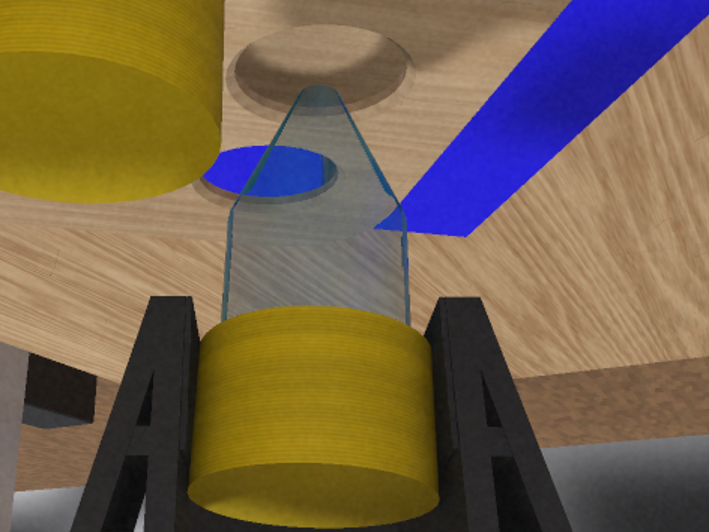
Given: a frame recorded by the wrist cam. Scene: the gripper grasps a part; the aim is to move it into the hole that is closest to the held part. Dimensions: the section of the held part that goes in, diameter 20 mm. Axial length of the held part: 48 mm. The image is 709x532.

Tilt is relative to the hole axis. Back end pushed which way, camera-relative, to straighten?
Away from the camera.
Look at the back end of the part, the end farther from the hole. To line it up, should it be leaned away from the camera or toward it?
Away
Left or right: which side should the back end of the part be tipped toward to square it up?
Right
